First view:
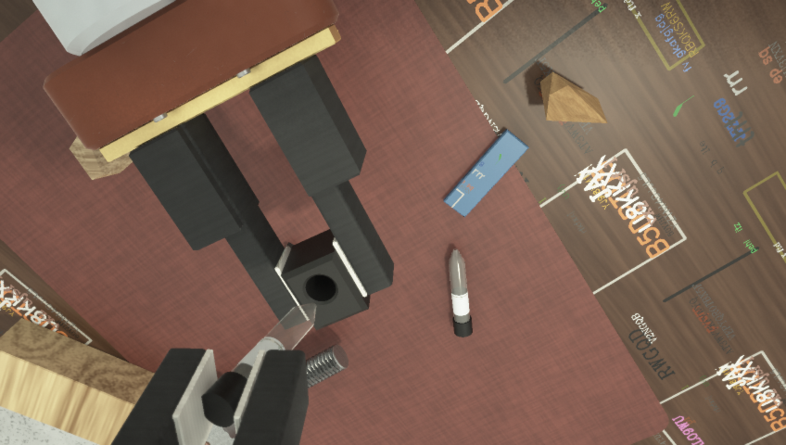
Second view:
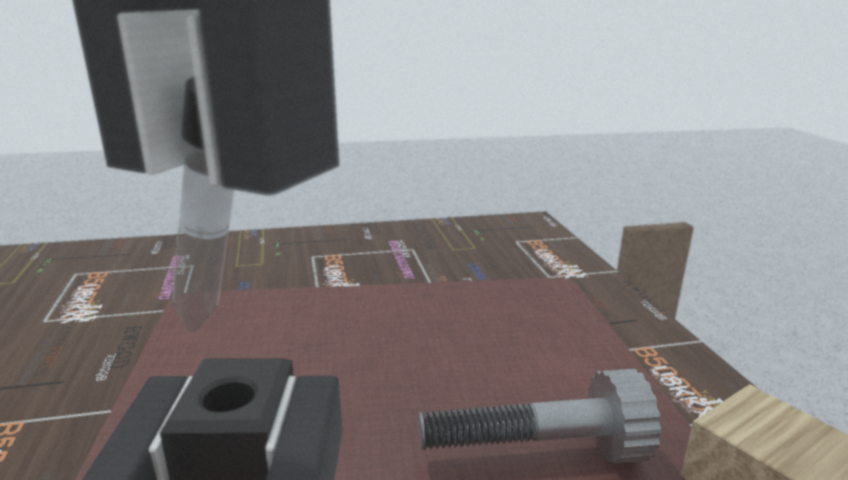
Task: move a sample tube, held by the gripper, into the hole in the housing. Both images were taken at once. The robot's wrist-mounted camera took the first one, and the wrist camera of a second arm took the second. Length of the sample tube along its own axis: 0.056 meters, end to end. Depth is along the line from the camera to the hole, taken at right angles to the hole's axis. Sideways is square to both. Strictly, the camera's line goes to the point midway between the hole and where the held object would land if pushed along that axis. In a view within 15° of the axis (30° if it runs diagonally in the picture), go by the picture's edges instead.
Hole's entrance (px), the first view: (320,289)
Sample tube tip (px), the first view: (313,305)
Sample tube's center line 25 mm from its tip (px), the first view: (276,345)
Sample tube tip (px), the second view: (192,328)
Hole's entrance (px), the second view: (228,393)
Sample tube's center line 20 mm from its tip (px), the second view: (200,255)
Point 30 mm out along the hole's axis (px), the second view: (211,281)
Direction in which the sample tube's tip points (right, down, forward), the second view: [-0.28, 0.81, 0.51]
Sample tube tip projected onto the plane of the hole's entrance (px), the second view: (206,407)
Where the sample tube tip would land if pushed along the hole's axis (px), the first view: (321,275)
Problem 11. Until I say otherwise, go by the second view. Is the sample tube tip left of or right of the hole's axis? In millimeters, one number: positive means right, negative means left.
-5
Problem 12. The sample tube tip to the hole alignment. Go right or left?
Right
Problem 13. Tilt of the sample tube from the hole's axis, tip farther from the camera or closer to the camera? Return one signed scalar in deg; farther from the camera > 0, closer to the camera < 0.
15
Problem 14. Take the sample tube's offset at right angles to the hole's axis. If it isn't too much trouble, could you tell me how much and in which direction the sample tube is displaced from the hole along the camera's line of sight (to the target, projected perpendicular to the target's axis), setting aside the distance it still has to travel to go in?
4 mm toward the camera
